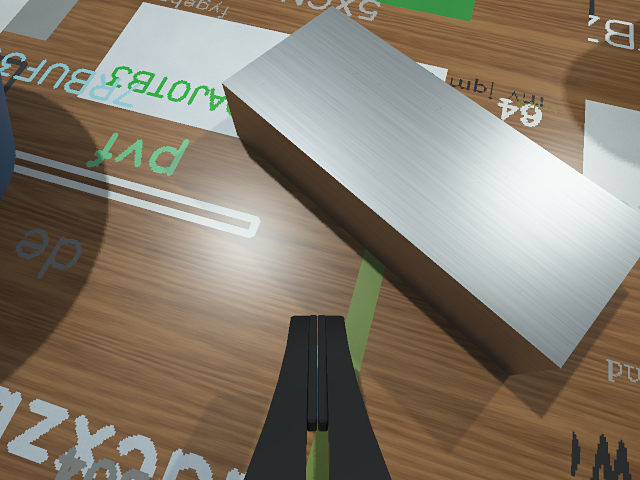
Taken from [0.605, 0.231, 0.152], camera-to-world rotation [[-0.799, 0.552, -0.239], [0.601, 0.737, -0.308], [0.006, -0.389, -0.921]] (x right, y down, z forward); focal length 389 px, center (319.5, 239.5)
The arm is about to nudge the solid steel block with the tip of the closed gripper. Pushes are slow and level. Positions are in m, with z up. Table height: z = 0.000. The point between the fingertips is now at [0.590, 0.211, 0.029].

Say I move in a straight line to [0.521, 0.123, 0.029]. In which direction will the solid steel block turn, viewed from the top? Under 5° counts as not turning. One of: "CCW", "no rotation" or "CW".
CW
